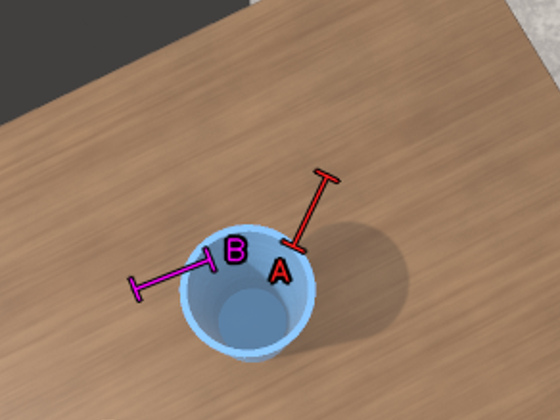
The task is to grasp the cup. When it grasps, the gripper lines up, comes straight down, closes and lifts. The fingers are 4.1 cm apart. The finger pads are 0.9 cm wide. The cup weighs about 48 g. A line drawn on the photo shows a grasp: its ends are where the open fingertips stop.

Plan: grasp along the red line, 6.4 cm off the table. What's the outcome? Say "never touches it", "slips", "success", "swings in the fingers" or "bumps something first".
bumps something first
